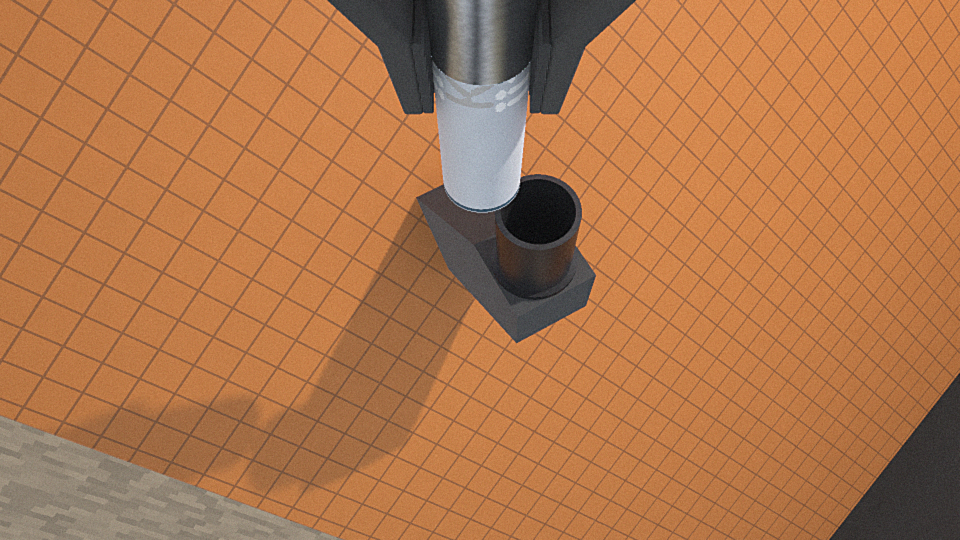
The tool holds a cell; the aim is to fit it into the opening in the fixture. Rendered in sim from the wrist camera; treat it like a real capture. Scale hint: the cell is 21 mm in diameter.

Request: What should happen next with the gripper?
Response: Tilt the cell's back end 2 degrees left and 3 degrees toward the camera, pivoting on its tip. Move the cell 16 mm right and 5 mm toward the camera. Then guide it straight in.
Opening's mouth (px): [538, 210]
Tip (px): [481, 181]
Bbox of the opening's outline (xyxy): [500, 179, 575, 244]
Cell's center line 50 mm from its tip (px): [481, 30]
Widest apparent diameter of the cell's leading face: 76 px
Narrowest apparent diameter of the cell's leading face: 62 px
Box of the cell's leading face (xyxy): [443, 151, 519, 213]
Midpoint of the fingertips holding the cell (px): [481, 79]
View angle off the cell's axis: 36 degrees

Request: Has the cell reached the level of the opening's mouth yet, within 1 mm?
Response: No
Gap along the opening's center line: 8 mm
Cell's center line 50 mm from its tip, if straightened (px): [470, 41]
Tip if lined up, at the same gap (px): [539, 195]
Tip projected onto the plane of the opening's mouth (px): [483, 197]
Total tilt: 4 degrees
